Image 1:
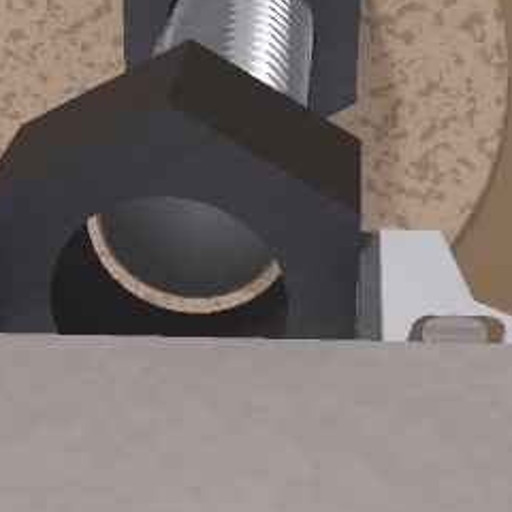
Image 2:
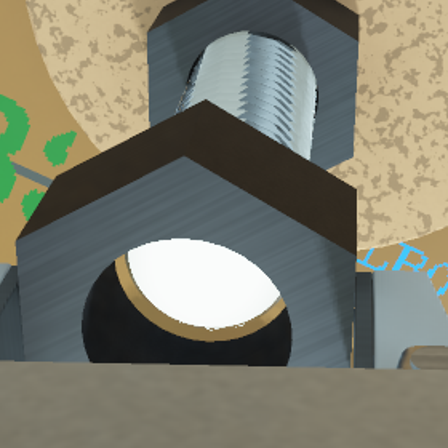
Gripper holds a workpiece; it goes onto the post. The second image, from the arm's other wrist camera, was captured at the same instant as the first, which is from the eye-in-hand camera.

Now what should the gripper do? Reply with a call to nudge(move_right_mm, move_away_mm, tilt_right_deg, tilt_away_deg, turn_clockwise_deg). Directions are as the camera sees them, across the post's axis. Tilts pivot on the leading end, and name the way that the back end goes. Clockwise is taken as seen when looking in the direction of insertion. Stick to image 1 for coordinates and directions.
nudge(-0.1, 0.1, 0, 0, 0)
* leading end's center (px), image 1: (192, 220)
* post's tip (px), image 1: (192, 215)
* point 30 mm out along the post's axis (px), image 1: (147, 380)
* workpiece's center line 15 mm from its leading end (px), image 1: (172, 294)
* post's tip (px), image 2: (209, 255)
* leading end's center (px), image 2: (207, 259)
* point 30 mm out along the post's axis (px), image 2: (170, 400)
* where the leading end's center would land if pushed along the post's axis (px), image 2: (208, 255)
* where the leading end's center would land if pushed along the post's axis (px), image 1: (193, 215)
